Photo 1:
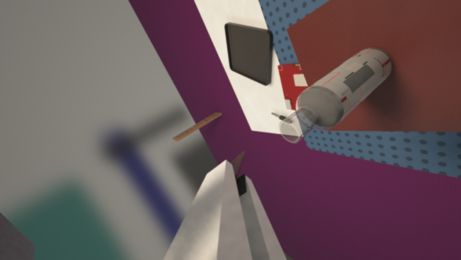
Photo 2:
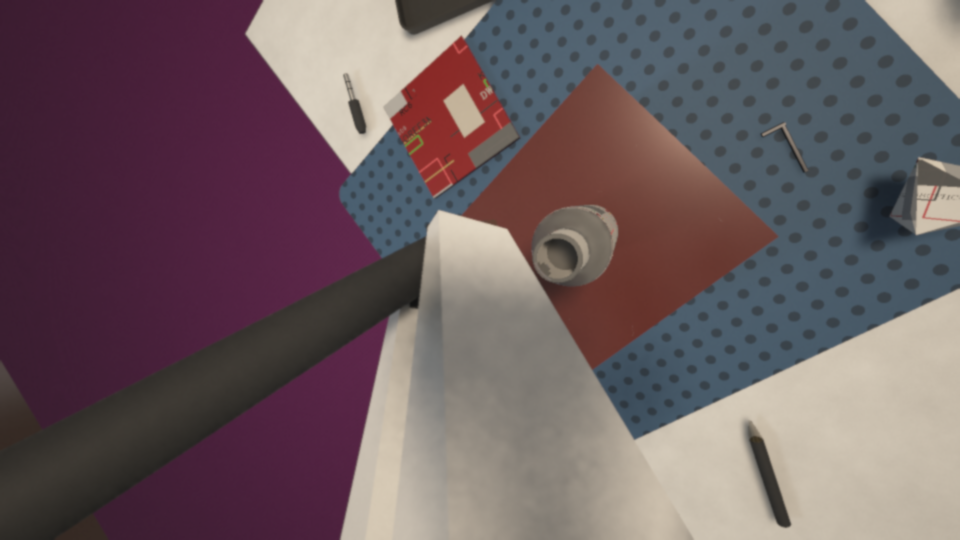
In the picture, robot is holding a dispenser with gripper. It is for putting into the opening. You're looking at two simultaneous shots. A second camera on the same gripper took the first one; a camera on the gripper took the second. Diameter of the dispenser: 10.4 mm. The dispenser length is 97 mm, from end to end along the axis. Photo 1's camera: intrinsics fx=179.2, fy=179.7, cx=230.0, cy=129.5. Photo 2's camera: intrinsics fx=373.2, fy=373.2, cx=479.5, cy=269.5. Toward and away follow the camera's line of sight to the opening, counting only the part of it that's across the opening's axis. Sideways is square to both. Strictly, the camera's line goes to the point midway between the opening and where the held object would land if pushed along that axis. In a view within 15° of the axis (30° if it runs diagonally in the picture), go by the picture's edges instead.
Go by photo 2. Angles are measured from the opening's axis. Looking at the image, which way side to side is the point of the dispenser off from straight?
Right

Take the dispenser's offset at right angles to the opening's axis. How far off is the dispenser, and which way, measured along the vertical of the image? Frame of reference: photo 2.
12.7 mm toward the top

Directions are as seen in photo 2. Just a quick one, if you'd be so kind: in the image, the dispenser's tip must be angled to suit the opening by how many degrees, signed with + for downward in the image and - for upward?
+15°

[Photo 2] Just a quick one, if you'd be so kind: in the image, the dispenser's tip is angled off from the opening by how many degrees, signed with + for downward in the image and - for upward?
-15°

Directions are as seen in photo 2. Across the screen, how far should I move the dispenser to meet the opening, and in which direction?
13.2 mm to the right

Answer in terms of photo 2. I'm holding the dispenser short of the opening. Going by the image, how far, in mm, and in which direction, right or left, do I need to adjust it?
13.2 mm, right

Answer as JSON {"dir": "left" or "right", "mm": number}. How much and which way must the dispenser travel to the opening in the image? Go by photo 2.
{"dir": "right", "mm": 13.2}
